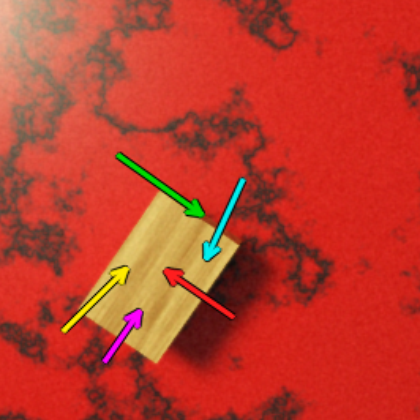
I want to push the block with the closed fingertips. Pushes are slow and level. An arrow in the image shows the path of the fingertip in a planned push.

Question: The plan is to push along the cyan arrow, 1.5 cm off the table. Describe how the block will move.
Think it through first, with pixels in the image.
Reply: The push goes from [242, 180] to [206, 258].
In the image, it goes mostly down.
The center of mass is at [163, 273].
The push's line passes right of the center of mass.
Pushing down, right of the center of mass, turns it clockwise.
Answer: It slides, and turns clockwise by about 15° (seen from above).
